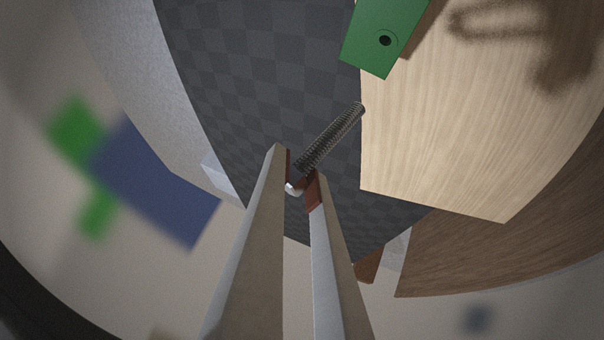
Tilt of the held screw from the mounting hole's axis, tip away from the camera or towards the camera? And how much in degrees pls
0°

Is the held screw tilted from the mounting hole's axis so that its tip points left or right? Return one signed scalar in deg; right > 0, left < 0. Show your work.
Tip at (359, 107)
50 mm back along its center line: (304, 164)
If it were straight, that would be at (328, 179)
The difference has a component of 28.2 px left
At about 1.99 px/mm, that's 28.2 / 1.99 = 14.2 mm
Its tail end leans asin(14.2 / 50) = 16° that way, so its tip points right
Final answer: 16
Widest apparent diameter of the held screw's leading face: 16 px
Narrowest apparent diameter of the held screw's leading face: 10 px
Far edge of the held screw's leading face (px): (357, 112)
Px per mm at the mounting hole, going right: 1.2
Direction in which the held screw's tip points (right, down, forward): [0.66, -0.69, 0.28]
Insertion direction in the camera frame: [0.42, -0.84, 0.33]
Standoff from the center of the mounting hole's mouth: 86.1 mm
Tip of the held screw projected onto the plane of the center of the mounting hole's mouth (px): (385, 40)
